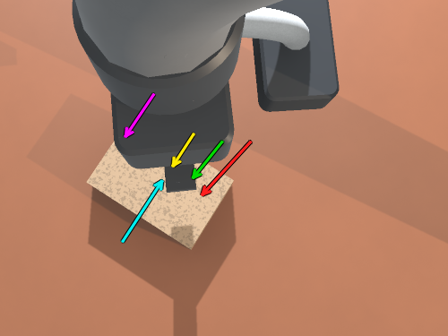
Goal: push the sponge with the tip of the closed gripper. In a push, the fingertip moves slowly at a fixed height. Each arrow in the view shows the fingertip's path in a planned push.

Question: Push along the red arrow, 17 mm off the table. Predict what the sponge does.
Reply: It slides, and turns clockwise by about 25° (seen from above).
